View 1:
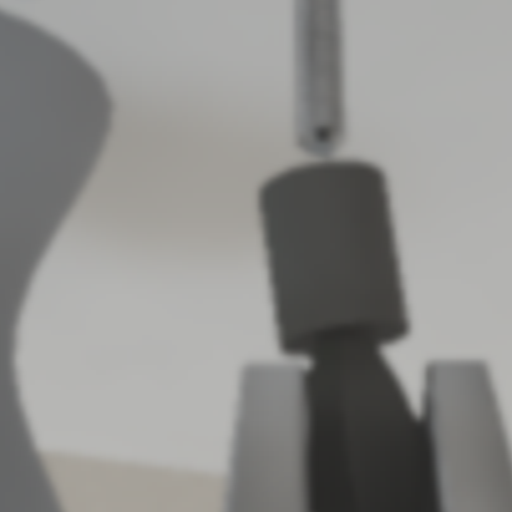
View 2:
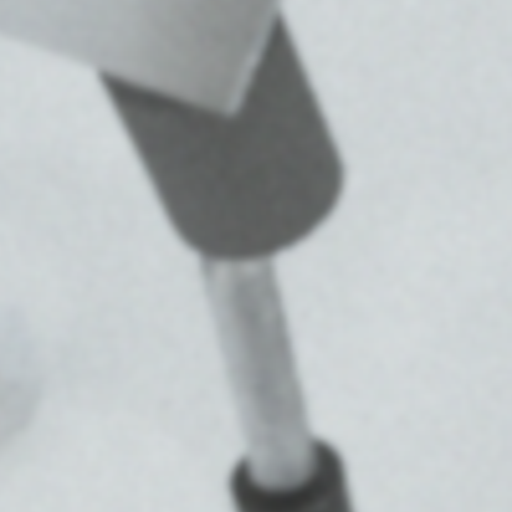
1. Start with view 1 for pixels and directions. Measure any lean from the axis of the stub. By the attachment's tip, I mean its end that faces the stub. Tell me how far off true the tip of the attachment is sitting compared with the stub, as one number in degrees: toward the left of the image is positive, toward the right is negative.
7°

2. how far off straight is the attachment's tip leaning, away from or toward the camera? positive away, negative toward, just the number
-6°

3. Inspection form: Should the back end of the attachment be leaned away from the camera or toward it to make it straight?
The back end should be leaned 6° toward the camera.

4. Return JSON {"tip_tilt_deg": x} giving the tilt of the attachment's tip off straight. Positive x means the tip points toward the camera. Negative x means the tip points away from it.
{"tip_tilt_deg": 6}

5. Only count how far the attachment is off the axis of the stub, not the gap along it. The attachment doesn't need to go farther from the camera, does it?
Yes, it does.
